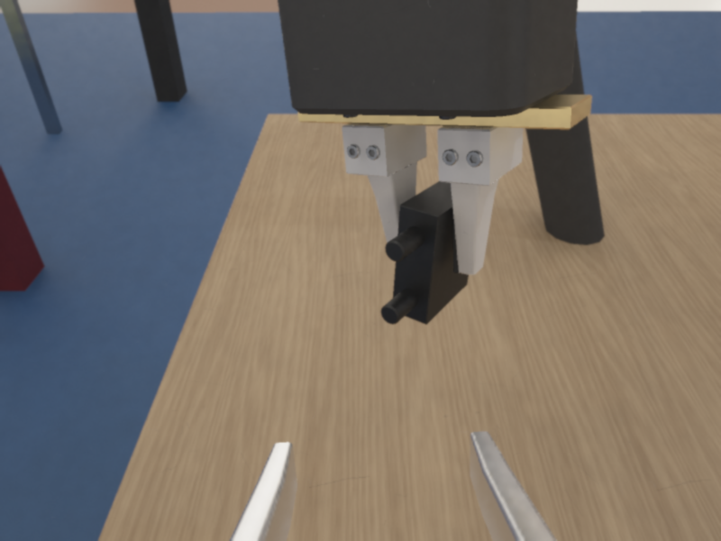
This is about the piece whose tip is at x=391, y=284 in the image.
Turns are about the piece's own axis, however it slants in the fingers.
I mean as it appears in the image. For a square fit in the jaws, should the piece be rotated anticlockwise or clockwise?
Anticlockwise
